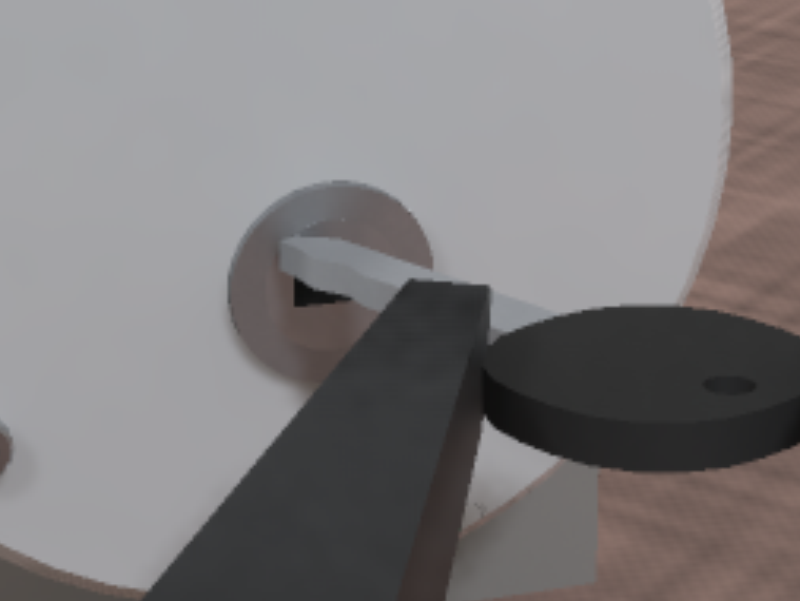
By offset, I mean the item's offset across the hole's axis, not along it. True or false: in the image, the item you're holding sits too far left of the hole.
True
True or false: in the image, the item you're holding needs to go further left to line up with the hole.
False
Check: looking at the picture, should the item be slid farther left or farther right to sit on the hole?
Farther right
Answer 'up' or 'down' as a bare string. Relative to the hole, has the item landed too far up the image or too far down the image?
up
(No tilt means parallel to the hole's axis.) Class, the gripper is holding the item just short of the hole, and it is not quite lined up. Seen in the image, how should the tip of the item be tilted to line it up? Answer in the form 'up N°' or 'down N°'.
up 3°
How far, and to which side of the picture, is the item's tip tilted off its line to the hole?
25° to the left
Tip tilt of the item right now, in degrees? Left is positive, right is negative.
+25°
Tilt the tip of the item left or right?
Right
